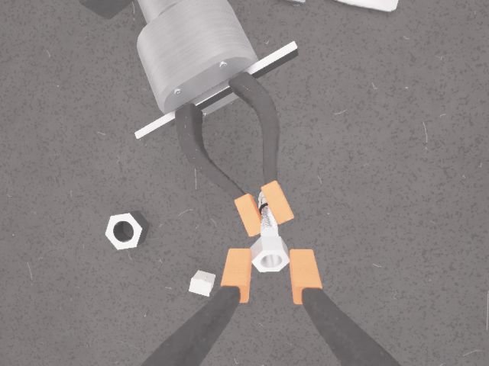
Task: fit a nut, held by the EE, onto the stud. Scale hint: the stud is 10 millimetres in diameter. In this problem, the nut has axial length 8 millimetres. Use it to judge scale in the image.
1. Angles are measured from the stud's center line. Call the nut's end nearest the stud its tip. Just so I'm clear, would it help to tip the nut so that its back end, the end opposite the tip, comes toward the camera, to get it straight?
Yes

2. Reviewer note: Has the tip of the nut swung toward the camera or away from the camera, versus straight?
The tip has swung 21° toward the camera.

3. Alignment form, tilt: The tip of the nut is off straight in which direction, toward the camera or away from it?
The tip is off straight by 21° toward the camera.

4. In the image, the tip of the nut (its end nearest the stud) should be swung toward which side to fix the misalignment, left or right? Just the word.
right

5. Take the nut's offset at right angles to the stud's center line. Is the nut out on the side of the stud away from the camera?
No

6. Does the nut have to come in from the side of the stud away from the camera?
No
